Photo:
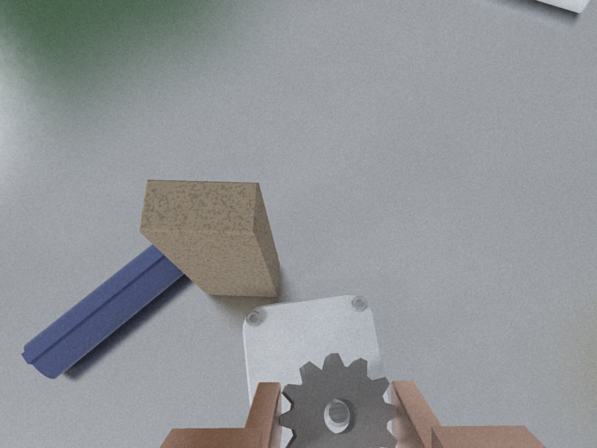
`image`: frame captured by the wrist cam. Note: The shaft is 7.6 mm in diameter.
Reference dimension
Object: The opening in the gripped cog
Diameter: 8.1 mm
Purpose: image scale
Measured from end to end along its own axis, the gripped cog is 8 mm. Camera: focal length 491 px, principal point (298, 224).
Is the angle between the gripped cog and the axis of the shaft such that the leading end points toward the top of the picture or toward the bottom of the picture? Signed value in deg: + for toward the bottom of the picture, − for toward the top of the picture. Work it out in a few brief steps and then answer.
Leading end at (334, 416)
10 mm back along its center line: (342, 415)
If it were straight, that would be at (335, 417)
The difference has a component of 2.0 px toward the top of the picture
At about 4.59 px/mm, that's 2.0 / 4.59 = 0.4 mm
Its back end leans asin(0.4 / 10) = 2° that way, so its leading end points toward the bottom of the picture
So: 2
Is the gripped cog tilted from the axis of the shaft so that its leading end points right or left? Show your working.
Leading end at (334, 416)
10 mm back along its center line: (342, 415)
If it were straight, that would be at (335, 417)
The difference has a component of 6.4 px right
At about 4.28 px/mm, that's 6.4 / 4.28 = 1.5 mm
Its back end leans asin(1.5 / 10) = 9° that way, so its leading end points left
So: left
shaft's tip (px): (338, 412)
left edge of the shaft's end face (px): (328, 412)
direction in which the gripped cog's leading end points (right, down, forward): [-0.12, 0.37, 0.92]
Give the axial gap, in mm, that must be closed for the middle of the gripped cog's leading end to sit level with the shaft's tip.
Can't tell exactly when looking along the axis: about 4 to 19 mm. A look from the side would settle it.
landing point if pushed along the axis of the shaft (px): (332, 414)
